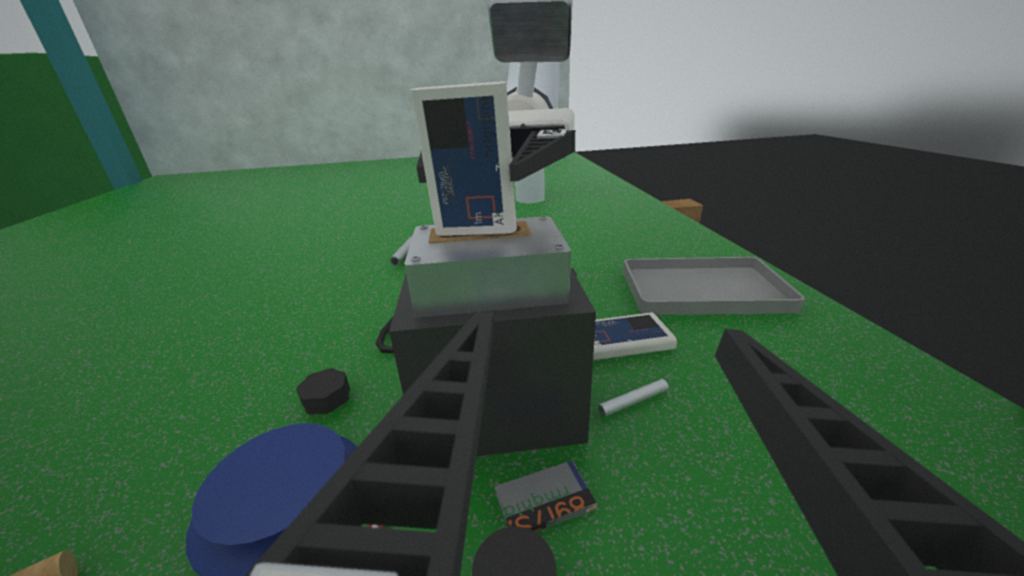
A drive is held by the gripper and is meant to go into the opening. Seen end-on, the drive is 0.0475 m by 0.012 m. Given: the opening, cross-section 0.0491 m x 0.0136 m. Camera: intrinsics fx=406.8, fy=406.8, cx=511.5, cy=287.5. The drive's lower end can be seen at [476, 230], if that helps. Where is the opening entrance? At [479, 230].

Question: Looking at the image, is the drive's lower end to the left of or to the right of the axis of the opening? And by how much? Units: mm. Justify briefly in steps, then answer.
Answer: Bottom at [476, 230], opening at [479, 230]
Gap along the axis ≈ 1.1 mm
Pushed straight in, it lands at [476, 232]
Its miss has a component of 3.5 px to the left
Scale that way ≈ 1.69 px/mm
Offset = 3.5 / 1.69 = 2.1 mm
So: left, 2.1 mm
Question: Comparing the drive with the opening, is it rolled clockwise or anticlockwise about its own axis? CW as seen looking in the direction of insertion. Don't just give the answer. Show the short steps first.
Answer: Across its bottom, its midline runs from [436, 232] to [516, 229]
Matched to the opening, that would run from [435, 235] to [516, 226]
So it's rolled about 10° clockwise
So: clockwise
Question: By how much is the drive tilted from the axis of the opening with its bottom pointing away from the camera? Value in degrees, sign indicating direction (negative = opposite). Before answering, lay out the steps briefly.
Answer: If it were straight, the drive would be seen about 70° from end-on
It's seen about 68° from end-on
Its rear end leans 70 - 68 = 2° nearer to the camera, so its bottom points further from the camera
So: 2
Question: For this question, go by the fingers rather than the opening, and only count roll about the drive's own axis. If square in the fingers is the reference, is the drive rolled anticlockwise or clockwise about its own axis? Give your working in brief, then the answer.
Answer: Across its bottom, its midline runs from [436, 232] to [516, 229]
Square in the fingers, that would run from [438, 230] to [515, 231]
So it's rolled about 7° anticlockwise
So: anticlockwise
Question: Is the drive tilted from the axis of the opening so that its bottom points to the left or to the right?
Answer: right
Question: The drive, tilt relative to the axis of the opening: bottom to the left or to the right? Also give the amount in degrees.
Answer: right, 2°
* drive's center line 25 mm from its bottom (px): [471, 188]
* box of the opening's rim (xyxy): [438, 224, 520, 237]
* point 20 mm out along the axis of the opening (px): [476, 197]
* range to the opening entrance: 24.5 cm
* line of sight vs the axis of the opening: 70°
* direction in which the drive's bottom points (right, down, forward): [0.07, 0.86, 0.50]
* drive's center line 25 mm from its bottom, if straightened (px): [472, 188]
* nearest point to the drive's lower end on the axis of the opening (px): [479, 229]
